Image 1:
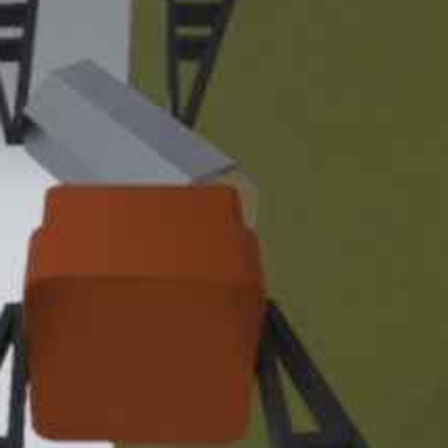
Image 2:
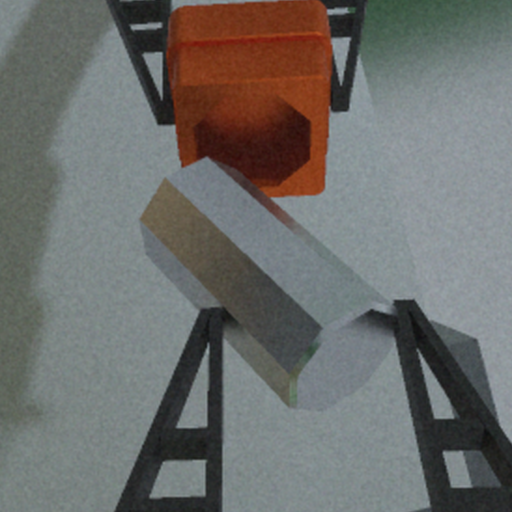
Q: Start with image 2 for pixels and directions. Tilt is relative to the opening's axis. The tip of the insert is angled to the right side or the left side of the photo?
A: It is angled to the left side.
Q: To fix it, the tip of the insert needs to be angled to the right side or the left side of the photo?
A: It needs to be angled to the right side.
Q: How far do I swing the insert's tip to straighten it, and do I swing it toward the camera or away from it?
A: 3°, toward the camera
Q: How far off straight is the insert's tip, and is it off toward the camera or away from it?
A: 3°, away from the camera
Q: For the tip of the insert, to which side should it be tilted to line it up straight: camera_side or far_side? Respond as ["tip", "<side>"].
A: ["tip", "camera_side"]
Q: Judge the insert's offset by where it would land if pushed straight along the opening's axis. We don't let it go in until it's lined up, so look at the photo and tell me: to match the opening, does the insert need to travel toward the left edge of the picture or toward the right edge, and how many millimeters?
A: Toward the right edge, 12.1 mm
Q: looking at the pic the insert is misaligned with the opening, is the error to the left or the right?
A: to the left
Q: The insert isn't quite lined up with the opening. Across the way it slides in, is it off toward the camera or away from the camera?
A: away
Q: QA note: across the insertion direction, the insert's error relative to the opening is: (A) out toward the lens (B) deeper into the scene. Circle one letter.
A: B
